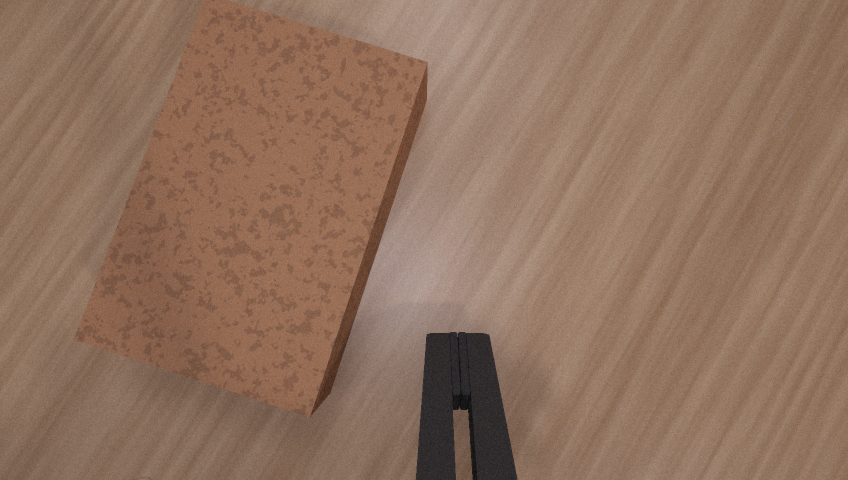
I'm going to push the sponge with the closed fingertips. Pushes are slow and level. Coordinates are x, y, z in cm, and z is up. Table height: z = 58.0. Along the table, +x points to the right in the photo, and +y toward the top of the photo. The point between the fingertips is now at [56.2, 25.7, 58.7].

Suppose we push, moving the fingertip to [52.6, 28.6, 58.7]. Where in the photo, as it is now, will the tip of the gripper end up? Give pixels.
[330, 240]

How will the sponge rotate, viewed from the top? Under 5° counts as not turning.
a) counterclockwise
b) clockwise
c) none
c

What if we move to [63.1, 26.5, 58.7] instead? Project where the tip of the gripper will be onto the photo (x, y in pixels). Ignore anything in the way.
[697, 314]

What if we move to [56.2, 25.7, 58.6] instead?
[456, 340]
